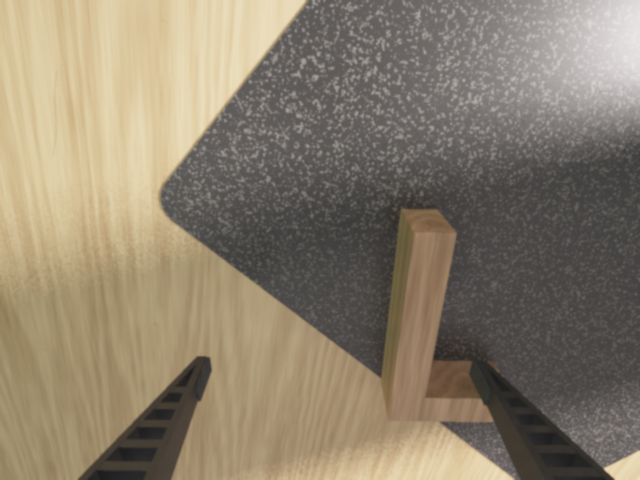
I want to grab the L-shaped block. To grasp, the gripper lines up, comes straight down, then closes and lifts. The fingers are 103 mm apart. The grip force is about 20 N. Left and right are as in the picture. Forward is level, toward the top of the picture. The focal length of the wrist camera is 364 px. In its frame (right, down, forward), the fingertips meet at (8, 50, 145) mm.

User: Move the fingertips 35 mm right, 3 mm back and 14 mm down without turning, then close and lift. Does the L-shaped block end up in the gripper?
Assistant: Yes
